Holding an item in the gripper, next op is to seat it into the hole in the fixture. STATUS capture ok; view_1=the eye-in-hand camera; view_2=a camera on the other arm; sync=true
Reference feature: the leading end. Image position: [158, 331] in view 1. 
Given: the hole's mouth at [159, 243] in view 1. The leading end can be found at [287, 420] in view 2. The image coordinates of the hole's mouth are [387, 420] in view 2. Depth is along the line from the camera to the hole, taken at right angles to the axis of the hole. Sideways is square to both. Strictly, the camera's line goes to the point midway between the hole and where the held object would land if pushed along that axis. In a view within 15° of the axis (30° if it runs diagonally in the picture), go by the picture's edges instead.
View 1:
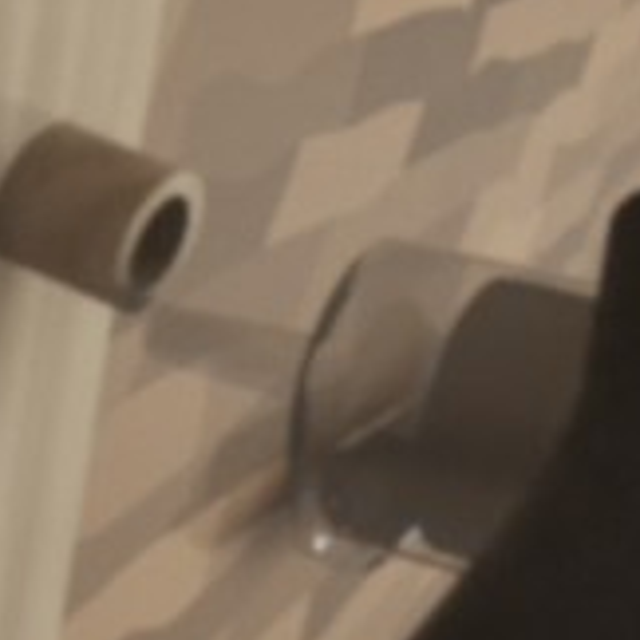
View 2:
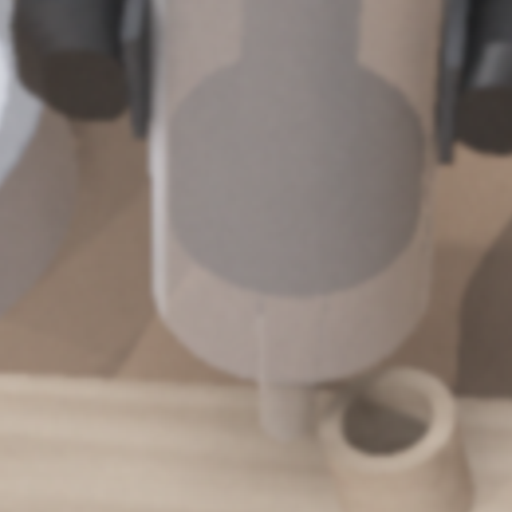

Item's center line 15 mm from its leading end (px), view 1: [353, 380]
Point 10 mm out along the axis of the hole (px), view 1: [290, 300]
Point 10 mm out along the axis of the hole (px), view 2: [364, 330]
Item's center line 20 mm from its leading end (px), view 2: [293, 238]
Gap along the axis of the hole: 0.5 mm
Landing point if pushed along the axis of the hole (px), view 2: [289, 425]
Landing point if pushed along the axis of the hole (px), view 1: [152, 328]
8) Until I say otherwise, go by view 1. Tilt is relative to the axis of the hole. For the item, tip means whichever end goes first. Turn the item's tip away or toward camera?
toward
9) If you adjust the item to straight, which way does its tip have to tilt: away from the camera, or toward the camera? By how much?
Toward the camera, 8 degrees
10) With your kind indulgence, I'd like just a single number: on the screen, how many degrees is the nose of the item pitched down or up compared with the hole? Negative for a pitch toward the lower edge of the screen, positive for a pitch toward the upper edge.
-9°
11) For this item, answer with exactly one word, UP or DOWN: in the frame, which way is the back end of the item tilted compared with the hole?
UP
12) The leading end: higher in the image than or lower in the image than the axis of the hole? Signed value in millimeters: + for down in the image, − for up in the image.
+5.2
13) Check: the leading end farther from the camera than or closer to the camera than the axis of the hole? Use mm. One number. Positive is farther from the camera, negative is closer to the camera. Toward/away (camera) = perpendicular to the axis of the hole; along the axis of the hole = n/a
+5.0
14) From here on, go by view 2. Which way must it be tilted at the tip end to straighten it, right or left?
right
